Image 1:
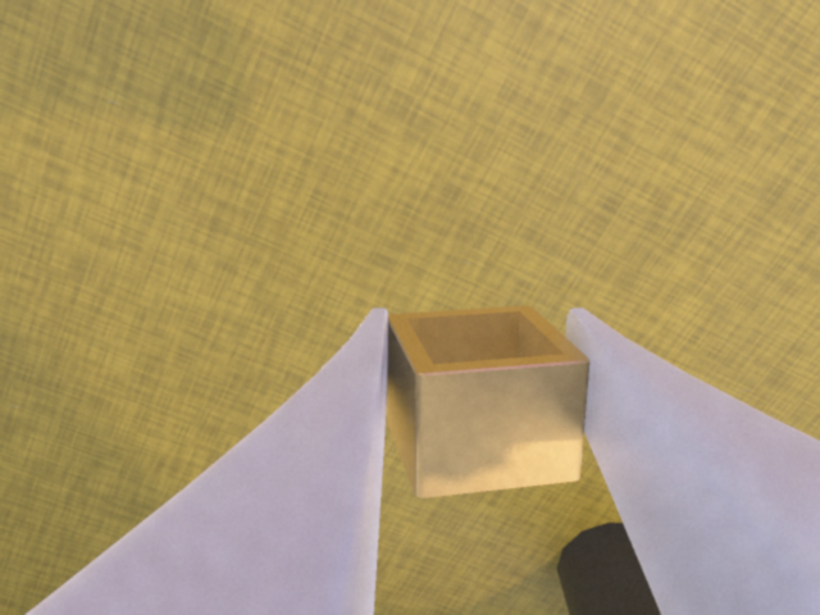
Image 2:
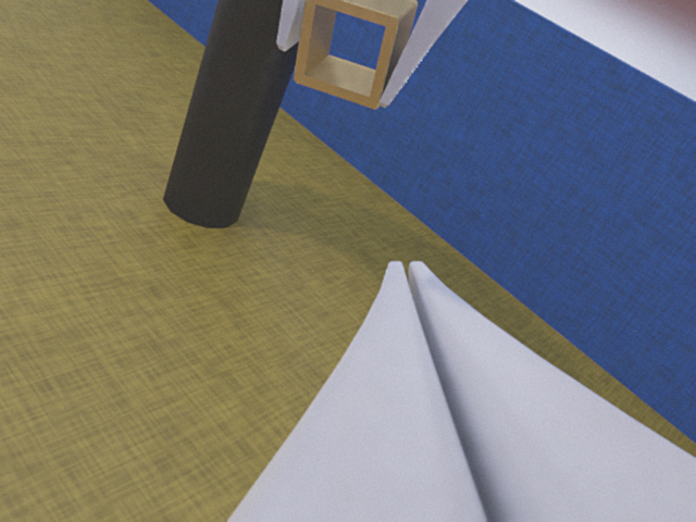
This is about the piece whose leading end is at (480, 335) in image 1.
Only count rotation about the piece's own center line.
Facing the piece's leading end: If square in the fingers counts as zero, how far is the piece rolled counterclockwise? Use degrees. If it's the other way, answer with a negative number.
11
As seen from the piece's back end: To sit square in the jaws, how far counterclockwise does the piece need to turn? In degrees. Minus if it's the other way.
11
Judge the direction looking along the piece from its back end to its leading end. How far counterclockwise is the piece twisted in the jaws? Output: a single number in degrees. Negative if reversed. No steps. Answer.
-11
